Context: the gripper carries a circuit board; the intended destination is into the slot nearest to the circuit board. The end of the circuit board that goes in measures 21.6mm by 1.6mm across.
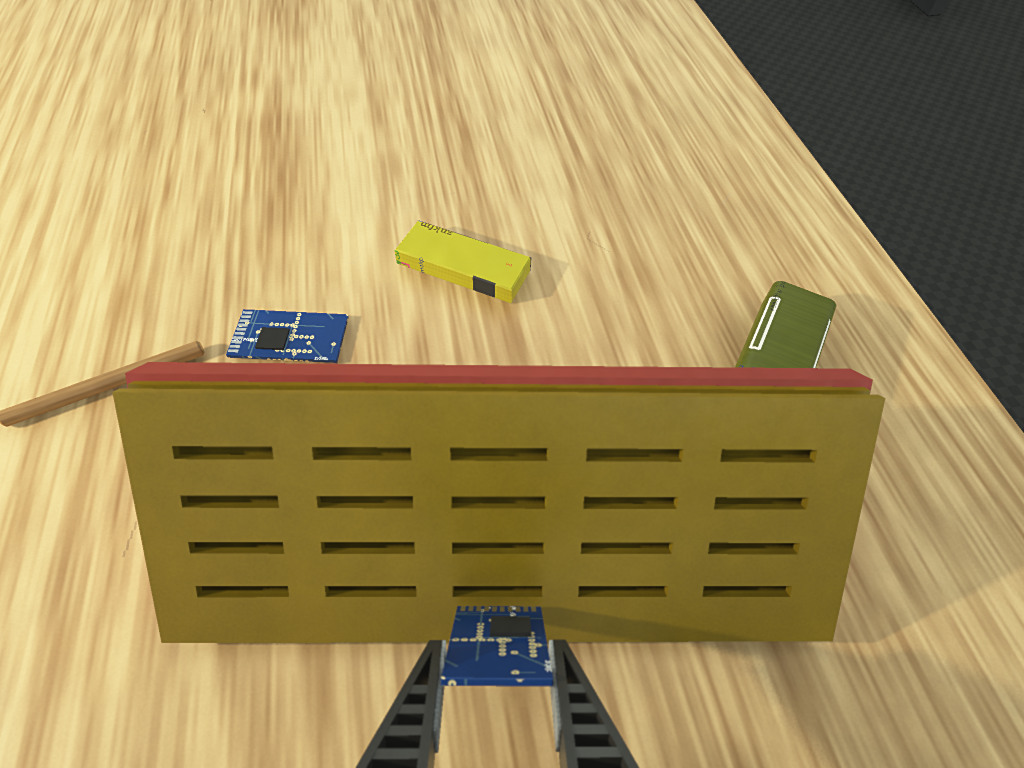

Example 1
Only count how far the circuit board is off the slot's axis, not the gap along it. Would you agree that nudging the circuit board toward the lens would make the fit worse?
No
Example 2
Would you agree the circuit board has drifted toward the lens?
No
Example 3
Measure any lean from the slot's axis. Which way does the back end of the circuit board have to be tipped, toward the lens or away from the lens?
Away from the lens
